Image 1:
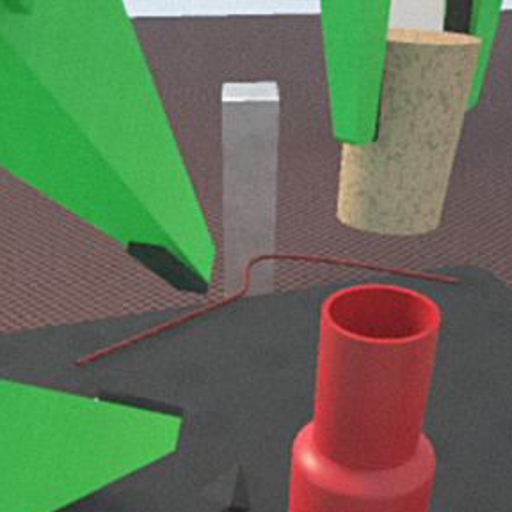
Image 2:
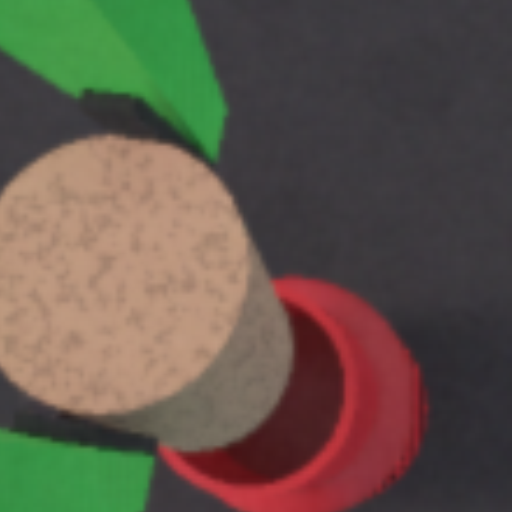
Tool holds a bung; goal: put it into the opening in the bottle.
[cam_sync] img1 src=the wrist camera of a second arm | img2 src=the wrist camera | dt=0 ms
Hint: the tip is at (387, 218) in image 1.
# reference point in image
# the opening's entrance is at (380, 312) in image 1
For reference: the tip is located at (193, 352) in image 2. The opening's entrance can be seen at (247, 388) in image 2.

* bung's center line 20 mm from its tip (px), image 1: (399, 141)
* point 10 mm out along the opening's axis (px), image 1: (384, 280)
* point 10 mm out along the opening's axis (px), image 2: (237, 386)
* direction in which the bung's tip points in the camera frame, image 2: [0.20, 0.09, 0.98]
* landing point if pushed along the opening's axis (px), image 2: (226, 362)
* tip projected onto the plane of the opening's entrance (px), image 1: (377, 303)

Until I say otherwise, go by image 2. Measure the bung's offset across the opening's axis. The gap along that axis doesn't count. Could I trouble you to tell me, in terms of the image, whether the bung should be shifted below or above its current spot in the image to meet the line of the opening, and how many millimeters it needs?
Below, 4.0 mm

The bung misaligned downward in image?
No

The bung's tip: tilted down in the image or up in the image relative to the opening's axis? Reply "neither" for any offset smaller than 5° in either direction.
down

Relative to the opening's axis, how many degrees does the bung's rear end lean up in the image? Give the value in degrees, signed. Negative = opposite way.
8

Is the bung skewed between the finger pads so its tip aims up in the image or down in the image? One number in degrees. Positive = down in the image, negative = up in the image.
5

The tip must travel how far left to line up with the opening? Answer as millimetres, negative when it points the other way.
-3.3

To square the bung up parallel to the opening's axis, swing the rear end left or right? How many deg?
1° right

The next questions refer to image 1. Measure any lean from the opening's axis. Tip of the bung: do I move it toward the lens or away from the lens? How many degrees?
Away from the lens, 7°
